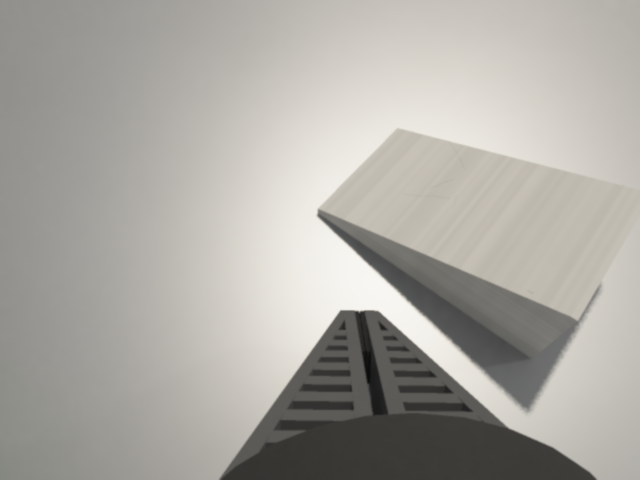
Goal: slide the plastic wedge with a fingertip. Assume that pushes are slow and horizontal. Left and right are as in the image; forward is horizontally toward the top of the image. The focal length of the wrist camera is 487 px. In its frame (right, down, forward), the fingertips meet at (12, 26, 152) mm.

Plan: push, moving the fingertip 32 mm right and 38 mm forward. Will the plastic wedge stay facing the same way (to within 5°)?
No.

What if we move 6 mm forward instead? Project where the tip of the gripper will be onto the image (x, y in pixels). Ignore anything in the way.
(358, 306)

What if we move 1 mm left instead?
(355, 324)

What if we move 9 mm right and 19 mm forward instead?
(383, 270)
